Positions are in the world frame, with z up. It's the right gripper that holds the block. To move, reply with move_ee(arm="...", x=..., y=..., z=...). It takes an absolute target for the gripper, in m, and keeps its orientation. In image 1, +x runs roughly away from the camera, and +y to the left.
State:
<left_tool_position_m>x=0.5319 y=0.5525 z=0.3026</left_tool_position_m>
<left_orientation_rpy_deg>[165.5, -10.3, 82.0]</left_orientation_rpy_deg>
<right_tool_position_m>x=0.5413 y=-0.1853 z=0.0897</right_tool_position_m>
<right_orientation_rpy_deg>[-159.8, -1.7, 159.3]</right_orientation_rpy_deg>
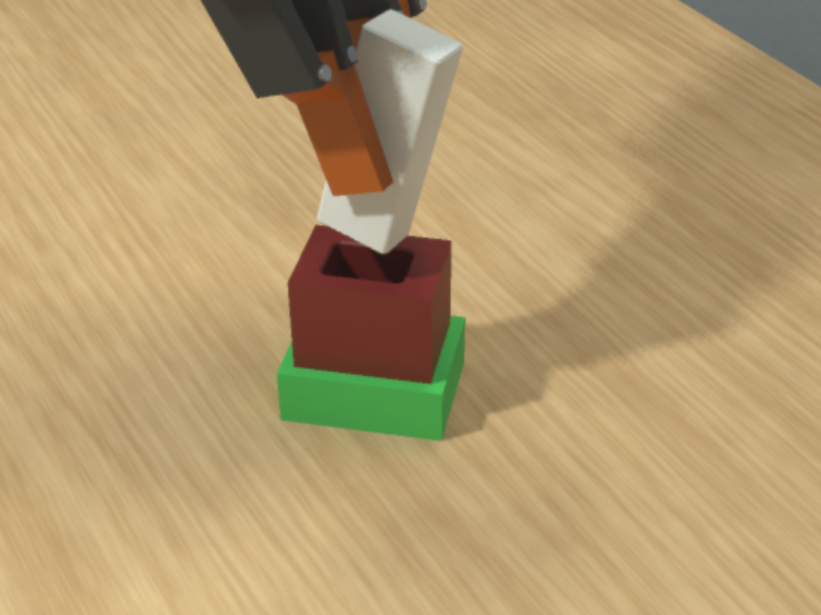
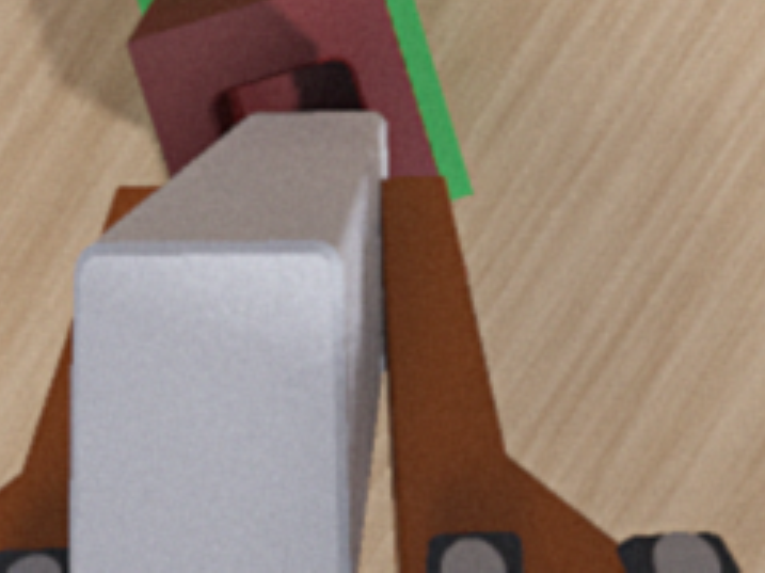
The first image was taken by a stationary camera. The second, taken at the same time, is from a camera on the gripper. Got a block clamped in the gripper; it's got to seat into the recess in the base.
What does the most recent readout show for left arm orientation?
[165.5, -10.3, 82.0]
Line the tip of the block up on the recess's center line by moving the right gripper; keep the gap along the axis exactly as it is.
move_ee(arm="right", x=0.5423, y=-0.1865, z=0.0897)
